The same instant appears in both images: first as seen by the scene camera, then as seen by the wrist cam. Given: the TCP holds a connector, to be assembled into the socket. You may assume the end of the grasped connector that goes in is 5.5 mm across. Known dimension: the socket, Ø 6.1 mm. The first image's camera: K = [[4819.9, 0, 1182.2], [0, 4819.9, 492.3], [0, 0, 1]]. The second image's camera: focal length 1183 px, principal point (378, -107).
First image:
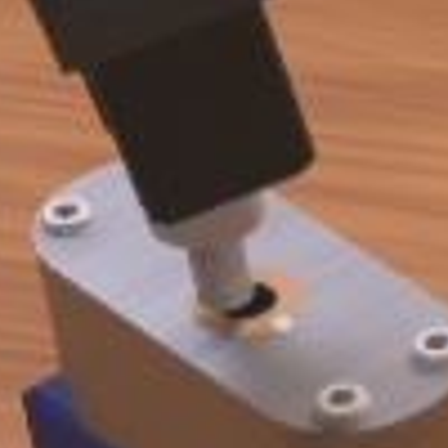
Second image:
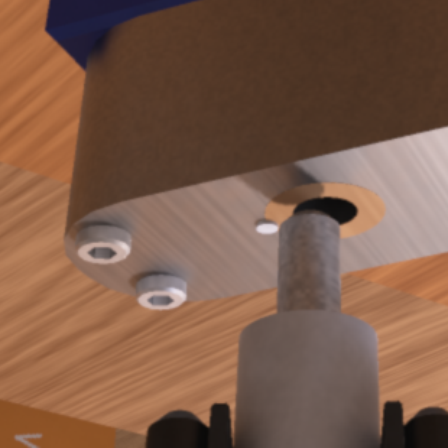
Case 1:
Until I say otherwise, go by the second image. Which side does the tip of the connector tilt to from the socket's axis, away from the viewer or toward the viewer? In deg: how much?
2° away

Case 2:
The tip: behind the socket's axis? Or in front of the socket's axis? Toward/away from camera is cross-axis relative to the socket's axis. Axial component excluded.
In front

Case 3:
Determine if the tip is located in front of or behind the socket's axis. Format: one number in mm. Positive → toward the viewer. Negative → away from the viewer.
2.1

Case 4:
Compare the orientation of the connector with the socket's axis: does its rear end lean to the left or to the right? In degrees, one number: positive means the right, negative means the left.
-2

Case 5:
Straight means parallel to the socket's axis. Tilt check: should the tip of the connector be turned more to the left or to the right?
left
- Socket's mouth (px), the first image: (246, 301)
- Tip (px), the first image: (226, 299)
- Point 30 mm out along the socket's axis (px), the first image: (200, 48)
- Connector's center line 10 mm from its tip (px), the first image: (209, 219)
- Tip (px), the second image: (309, 220)
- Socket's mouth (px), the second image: (325, 212)
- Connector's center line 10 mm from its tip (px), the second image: (308, 328)
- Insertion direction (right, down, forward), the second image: [-0.06, -0.74, 0.67]
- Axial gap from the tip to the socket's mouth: 1.9 mm
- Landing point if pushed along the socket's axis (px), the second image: (309, 201)
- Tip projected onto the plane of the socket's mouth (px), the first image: (229, 315)

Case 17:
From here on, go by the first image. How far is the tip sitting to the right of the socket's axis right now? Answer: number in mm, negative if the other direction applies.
-1.8

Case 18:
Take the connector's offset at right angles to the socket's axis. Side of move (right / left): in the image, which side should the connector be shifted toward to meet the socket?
Right

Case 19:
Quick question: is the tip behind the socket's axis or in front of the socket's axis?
In front

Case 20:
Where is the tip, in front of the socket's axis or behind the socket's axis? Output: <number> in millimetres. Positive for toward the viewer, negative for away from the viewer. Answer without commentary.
1.8
